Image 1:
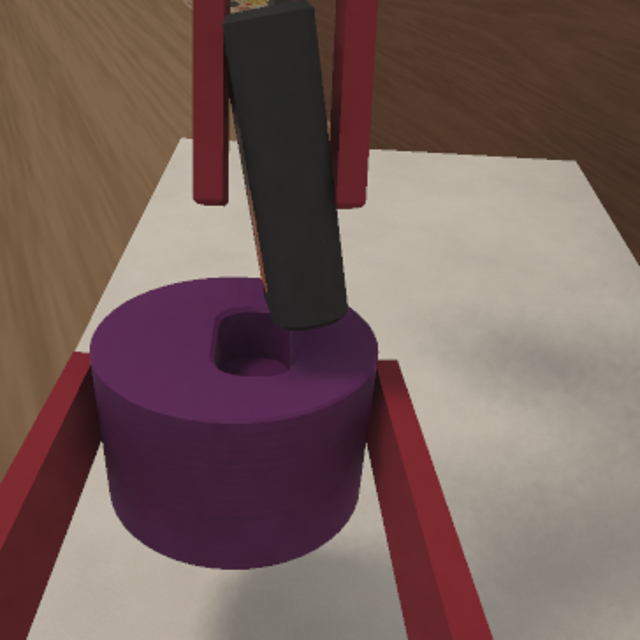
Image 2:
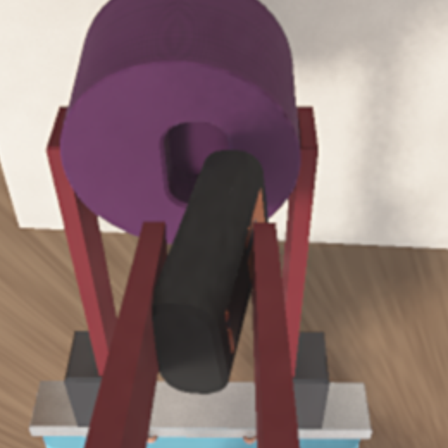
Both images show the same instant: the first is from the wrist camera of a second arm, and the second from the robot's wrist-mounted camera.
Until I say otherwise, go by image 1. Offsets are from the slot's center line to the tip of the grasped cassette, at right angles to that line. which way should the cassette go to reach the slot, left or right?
left
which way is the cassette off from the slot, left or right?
right
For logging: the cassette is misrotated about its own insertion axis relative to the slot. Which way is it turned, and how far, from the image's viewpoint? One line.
counterclockwise 7.7 degrees
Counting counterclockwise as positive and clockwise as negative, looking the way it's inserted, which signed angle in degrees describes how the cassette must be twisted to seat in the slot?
-7.7°
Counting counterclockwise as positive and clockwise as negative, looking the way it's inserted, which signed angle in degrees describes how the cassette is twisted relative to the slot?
7.7°
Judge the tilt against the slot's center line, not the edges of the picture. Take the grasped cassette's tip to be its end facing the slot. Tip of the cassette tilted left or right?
Right
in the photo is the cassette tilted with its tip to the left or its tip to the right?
right
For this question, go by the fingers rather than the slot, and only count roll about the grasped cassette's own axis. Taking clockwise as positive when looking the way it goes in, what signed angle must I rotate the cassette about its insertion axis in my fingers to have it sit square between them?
7.1°
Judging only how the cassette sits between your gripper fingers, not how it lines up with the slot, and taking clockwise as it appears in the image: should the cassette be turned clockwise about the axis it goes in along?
Yes
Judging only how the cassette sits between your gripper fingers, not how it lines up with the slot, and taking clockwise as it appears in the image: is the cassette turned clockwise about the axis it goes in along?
No
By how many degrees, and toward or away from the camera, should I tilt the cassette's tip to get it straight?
6.7 degrees, away from the camera.
